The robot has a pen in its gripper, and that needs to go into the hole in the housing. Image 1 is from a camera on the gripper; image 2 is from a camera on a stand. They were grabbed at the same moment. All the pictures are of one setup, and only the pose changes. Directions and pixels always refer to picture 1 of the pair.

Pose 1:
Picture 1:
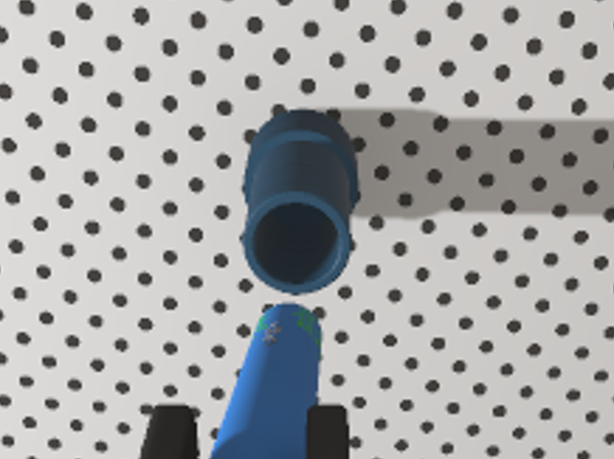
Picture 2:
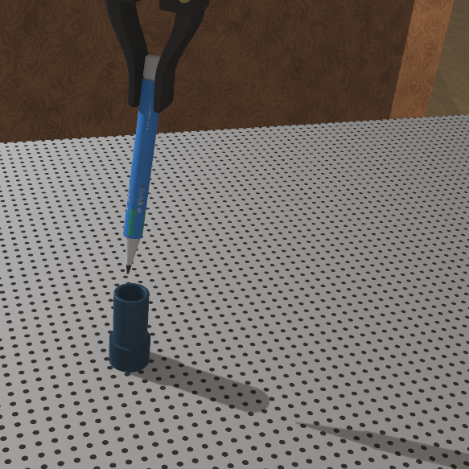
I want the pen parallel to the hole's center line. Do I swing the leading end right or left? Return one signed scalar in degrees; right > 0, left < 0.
-2
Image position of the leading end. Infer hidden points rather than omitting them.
[294, 308]
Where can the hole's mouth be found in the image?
[297, 245]

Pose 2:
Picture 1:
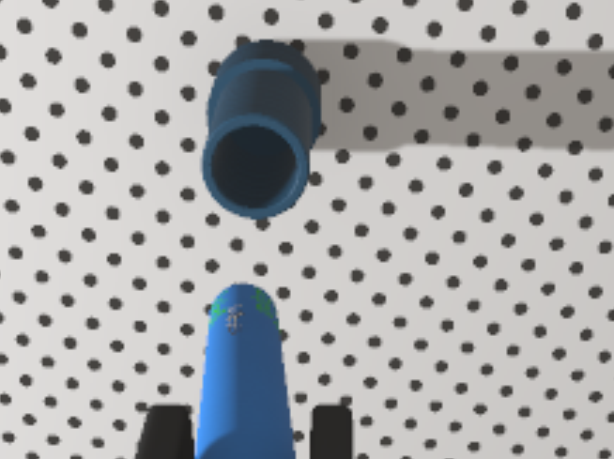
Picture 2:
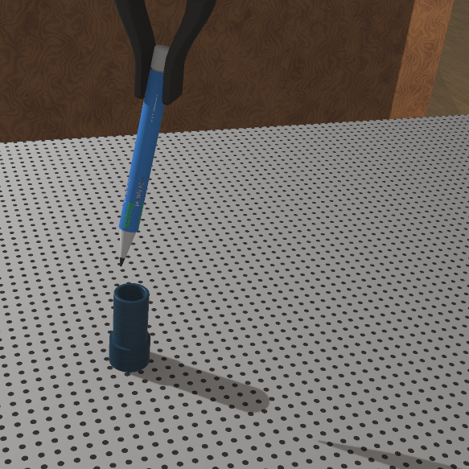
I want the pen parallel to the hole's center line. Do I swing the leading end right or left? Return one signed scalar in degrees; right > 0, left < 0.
2
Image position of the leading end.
[243, 286]
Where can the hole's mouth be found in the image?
[255, 168]
